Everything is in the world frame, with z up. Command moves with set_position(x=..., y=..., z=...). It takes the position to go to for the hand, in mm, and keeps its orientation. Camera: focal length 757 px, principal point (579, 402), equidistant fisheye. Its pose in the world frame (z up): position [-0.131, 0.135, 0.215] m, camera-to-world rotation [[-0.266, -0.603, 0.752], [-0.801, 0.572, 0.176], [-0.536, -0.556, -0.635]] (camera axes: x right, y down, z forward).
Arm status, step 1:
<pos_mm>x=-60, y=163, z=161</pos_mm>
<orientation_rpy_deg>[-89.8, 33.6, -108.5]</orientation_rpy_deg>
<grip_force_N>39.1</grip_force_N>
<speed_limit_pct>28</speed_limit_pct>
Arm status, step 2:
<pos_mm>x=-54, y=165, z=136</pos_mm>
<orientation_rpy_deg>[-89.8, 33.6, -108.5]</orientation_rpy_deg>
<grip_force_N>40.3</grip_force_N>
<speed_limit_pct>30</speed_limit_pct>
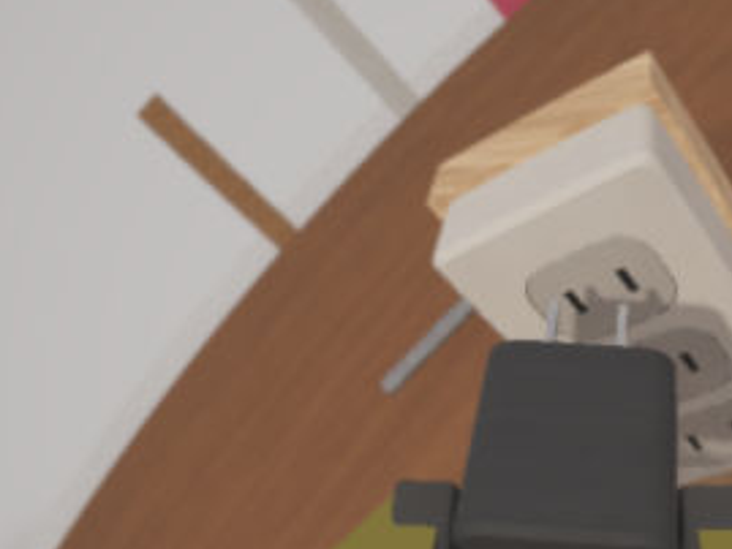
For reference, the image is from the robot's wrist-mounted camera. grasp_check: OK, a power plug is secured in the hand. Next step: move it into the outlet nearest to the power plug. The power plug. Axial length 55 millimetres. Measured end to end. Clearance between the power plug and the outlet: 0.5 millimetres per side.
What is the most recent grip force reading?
40.3 N

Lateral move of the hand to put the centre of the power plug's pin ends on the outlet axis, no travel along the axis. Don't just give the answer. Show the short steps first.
Now at x=-54, y=165, z=136
Move by x=1, y=3, z=-8
x: -54 + 1 = -53
y: 165 + 3 = 168
z: 136 - 8 = 128
Answer: set_position(x=-53, y=168, z=128)
